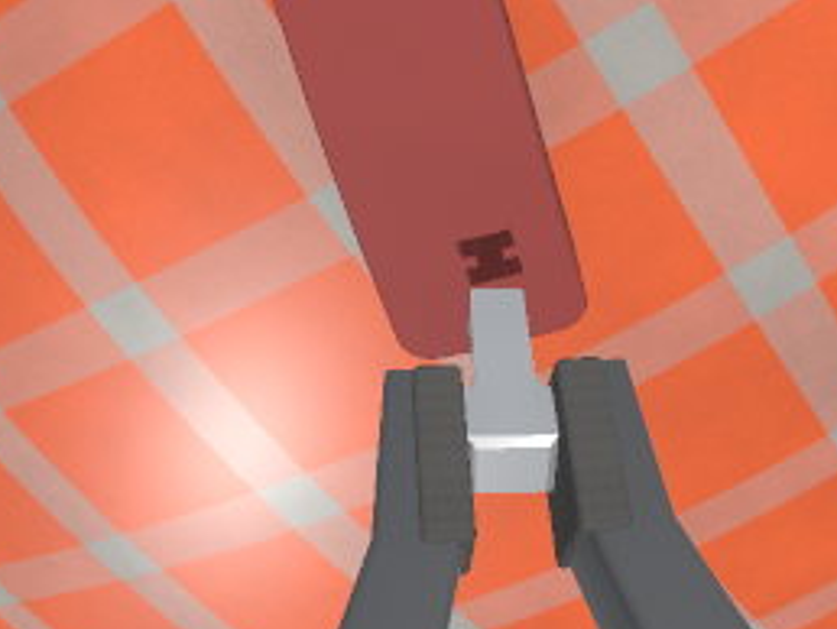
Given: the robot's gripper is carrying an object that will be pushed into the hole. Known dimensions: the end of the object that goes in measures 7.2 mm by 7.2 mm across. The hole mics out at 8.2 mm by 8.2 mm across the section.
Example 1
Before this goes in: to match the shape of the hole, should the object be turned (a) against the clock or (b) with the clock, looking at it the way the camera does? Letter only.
a

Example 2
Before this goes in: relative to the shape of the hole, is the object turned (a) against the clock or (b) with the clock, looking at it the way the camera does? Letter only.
b

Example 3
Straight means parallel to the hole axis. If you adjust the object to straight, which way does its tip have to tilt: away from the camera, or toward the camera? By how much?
Away from the camera, 4 degrees

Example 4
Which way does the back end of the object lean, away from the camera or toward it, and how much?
Away from the camera, 4 degrees.

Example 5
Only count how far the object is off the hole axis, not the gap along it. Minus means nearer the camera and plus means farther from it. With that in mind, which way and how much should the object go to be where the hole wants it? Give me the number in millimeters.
-1.2 mm

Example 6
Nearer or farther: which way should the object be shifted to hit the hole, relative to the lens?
Nearer

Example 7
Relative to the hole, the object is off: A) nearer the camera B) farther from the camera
B
